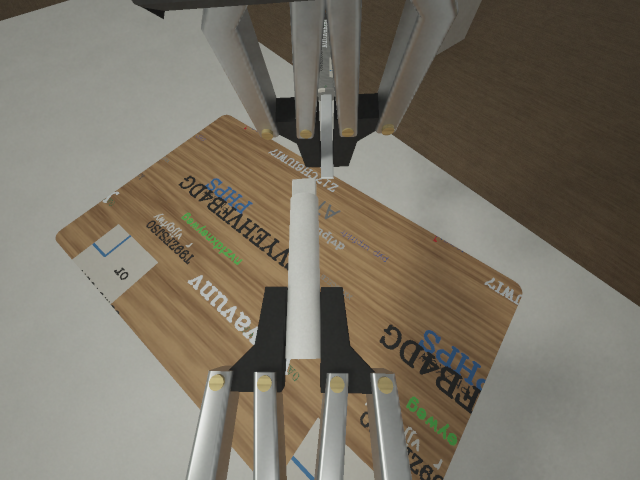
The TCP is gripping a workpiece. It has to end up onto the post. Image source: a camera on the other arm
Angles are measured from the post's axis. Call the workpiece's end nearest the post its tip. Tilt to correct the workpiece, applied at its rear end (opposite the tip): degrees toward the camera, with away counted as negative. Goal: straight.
-2.2°

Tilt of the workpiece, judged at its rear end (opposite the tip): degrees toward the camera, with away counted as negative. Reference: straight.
2.2°

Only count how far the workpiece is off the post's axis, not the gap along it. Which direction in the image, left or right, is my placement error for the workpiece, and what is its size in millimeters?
Left, 10.6 mm

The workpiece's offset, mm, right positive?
-10.6 mm
